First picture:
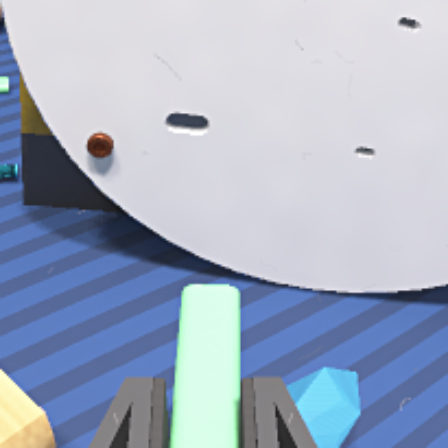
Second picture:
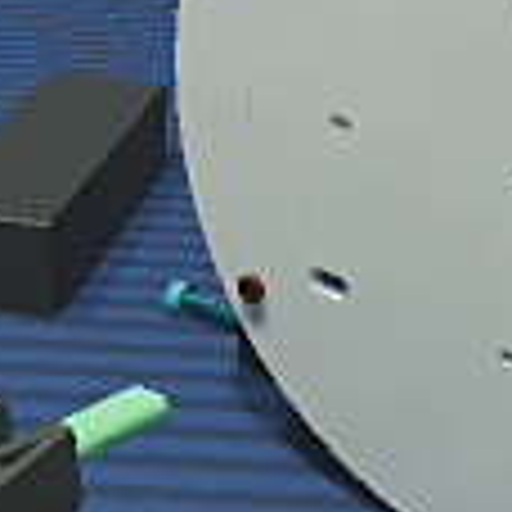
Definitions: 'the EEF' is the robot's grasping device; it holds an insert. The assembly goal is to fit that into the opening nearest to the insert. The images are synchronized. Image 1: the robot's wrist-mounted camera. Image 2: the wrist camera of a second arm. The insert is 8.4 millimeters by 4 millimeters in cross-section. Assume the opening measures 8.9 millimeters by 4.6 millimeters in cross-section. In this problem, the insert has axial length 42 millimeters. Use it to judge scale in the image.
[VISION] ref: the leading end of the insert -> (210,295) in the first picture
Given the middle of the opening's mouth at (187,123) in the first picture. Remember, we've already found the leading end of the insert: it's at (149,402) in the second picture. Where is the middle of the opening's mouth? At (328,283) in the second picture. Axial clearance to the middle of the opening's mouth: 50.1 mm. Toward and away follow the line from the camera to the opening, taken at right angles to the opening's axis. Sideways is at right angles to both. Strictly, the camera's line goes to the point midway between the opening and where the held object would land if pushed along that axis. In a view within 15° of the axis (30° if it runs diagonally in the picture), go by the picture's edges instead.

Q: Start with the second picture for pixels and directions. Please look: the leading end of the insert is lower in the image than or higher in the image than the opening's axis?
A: Lower

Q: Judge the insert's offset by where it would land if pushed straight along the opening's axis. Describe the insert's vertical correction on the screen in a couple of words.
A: Move it up

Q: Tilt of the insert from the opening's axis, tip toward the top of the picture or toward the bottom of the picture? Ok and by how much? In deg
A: Down, 2°

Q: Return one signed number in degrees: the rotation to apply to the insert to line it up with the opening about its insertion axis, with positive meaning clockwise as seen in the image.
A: 8

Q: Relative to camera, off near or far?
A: Near

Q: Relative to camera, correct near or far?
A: Far
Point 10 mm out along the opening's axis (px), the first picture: (185,148)
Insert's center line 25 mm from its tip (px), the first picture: (204,436)
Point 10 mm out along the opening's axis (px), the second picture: (292,302)
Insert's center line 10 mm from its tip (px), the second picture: (99,427)
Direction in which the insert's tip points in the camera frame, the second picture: [0.67, -0.24, 0.70]
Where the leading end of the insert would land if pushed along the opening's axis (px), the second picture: (350,293)
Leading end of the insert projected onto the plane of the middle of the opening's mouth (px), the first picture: (211,127)

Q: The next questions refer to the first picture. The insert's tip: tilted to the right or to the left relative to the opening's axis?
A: Right

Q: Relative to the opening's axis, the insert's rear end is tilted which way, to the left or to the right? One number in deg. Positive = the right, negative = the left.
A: -2

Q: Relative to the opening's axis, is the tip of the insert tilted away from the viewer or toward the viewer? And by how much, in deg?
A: Away, 1°

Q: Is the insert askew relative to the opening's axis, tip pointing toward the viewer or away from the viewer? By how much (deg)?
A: Away, 1°
